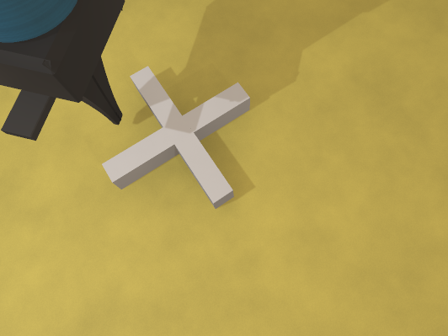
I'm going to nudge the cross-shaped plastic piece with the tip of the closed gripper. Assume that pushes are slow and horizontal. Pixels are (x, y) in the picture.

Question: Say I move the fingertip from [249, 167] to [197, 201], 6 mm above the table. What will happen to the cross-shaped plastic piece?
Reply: It slides, and turns clockwise by about 25° (seen from above).
